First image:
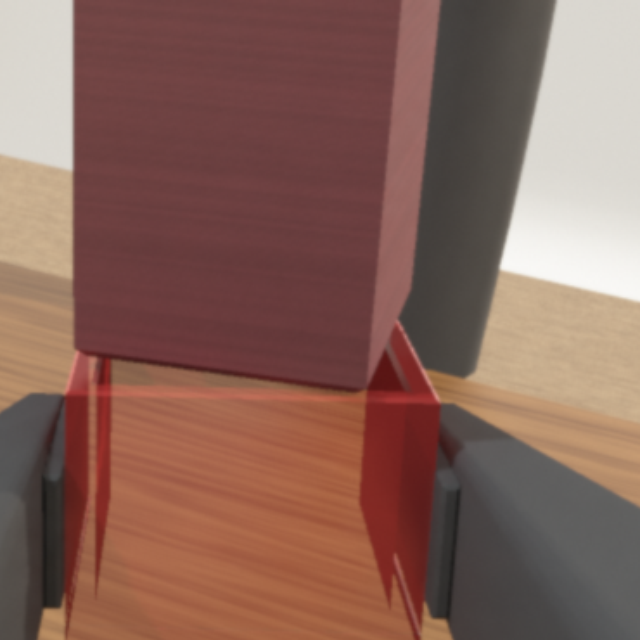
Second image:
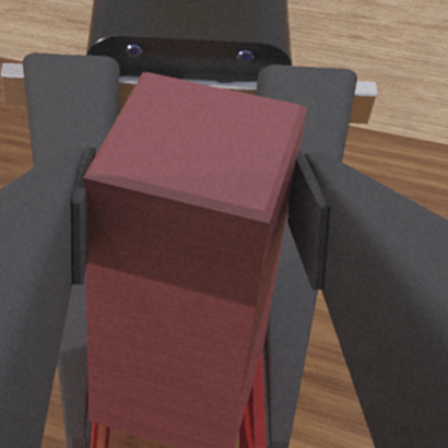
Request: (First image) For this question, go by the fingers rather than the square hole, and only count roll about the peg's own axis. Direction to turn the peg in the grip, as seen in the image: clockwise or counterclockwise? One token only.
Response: counterclockwise
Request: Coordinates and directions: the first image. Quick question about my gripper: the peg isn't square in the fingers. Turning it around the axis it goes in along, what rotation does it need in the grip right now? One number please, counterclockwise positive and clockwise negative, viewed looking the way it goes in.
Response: 17°
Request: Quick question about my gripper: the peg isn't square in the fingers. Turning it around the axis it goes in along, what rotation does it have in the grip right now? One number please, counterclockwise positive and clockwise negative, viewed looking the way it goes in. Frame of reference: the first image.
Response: -17°
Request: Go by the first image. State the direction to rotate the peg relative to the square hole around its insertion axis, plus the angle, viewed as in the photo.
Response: counterclockwise, 15°
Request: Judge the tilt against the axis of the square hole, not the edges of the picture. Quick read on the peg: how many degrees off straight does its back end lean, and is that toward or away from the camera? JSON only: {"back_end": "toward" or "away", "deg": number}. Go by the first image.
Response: {"back_end": "toward", "deg": 7}
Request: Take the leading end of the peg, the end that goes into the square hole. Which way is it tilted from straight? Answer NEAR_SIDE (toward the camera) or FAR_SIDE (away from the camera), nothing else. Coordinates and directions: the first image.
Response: FAR_SIDE
